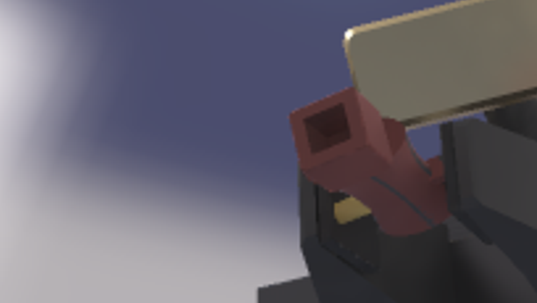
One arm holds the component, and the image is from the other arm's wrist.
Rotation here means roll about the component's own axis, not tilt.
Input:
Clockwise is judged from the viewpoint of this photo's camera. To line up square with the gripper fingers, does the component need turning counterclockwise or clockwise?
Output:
clockwise

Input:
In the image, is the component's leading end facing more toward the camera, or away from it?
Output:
toward

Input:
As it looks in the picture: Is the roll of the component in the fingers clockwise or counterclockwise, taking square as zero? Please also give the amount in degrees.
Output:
counterclockwise, 9.8°
